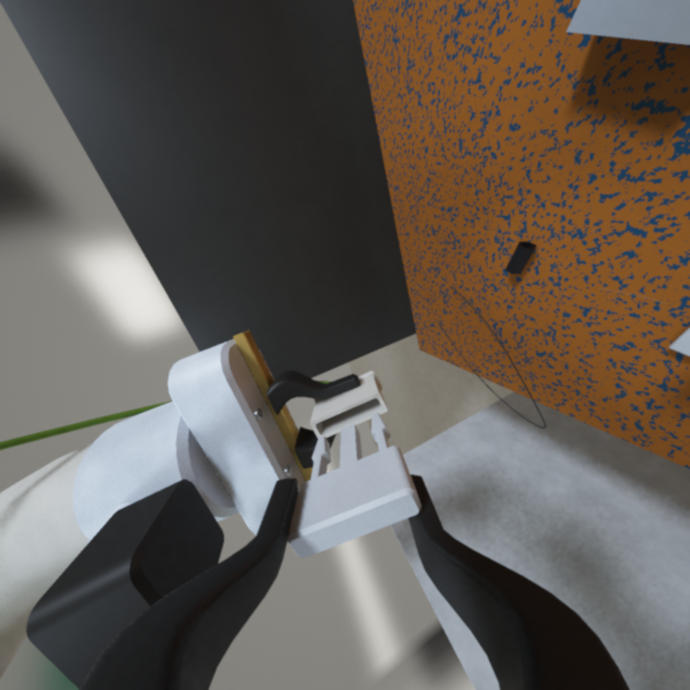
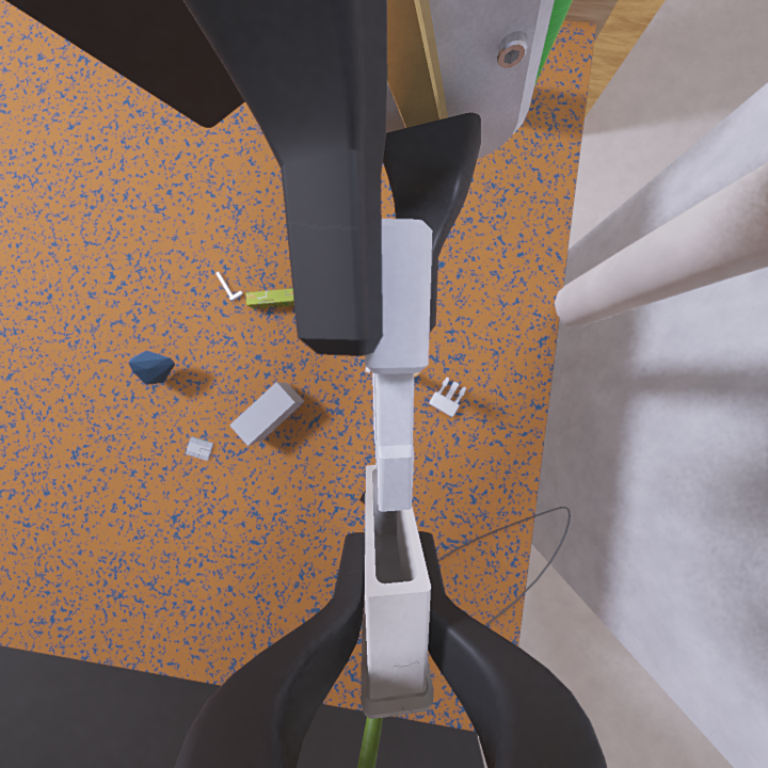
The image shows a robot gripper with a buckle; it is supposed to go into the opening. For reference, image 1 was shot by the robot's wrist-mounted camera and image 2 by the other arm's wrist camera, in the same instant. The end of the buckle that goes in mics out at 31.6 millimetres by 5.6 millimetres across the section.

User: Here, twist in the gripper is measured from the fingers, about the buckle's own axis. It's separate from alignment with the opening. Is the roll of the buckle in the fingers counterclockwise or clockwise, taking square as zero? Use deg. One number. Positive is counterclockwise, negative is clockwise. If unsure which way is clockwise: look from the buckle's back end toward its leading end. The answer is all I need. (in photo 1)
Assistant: 23.9

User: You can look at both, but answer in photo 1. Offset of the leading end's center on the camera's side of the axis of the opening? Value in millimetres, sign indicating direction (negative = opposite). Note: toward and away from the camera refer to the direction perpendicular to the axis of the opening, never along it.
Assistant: 0

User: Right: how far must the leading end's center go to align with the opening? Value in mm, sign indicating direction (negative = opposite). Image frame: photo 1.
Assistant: -1
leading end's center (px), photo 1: (350, 430)
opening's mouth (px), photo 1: (348, 417)
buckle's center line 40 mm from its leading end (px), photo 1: (353, 520)
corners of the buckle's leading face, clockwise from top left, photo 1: (317, 438), (378, 412), (383, 423), (323, 448)
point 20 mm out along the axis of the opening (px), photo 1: (349, 443)
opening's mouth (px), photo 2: (389, 509)
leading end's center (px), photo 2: (388, 463)
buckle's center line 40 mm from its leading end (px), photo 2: (386, 265)
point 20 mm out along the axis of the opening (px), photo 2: (388, 429)
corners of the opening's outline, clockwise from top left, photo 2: (372, 468), (396, 467), (418, 580), (375, 584)
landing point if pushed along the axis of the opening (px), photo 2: (388, 507)
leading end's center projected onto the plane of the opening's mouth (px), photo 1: (349, 416)

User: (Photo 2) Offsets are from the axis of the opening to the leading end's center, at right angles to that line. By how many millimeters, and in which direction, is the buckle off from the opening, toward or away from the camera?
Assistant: 1 mm away from the camera

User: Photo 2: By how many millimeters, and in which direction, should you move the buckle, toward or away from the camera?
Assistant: 1 mm toward the camera
